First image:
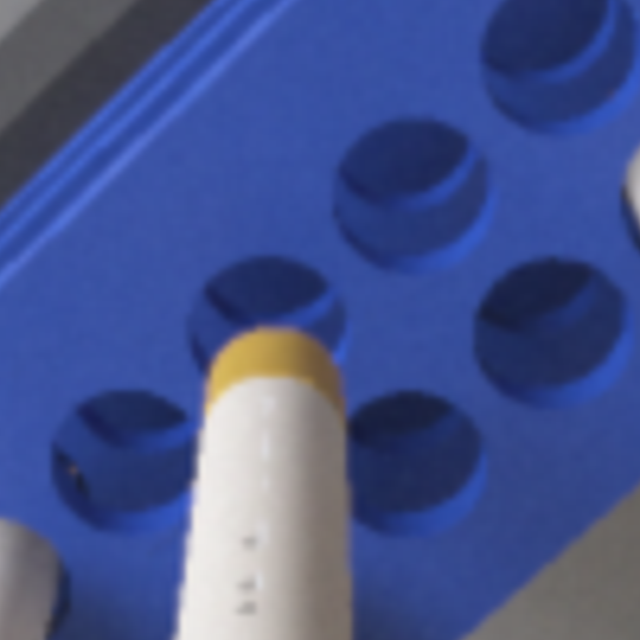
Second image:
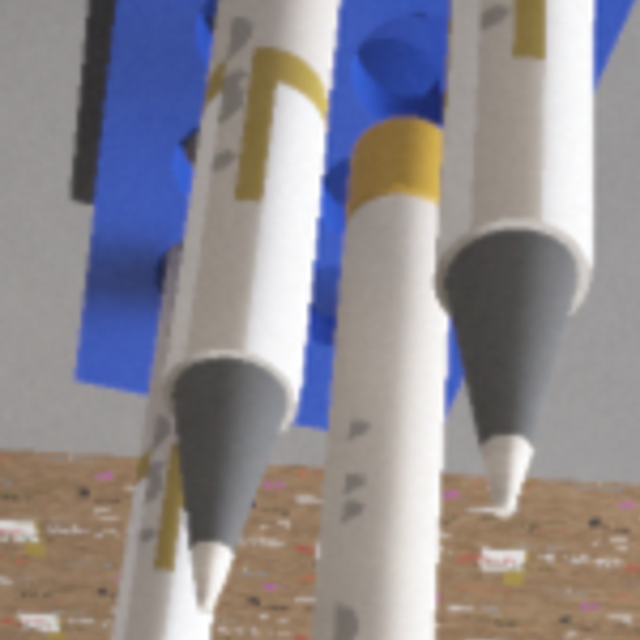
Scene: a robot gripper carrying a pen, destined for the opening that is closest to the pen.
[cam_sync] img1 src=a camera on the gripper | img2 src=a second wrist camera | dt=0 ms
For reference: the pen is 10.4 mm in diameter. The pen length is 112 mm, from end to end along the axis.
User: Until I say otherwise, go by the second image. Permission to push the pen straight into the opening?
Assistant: Yes. It's lined up and straight, so slide it straight in.
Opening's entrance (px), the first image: (268, 332)
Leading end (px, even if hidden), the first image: (276, 387)
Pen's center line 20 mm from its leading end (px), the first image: (271, 493)
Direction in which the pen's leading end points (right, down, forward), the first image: [0.02, -0.26, 0.97]
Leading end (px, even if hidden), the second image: (402, 155)
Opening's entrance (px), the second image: (416, 73)
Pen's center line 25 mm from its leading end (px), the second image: (390, 348)
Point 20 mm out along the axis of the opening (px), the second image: (406, 217)
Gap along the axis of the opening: 11.5 mm
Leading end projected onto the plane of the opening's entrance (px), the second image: (408, 74)
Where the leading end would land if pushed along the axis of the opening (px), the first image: (277, 336)
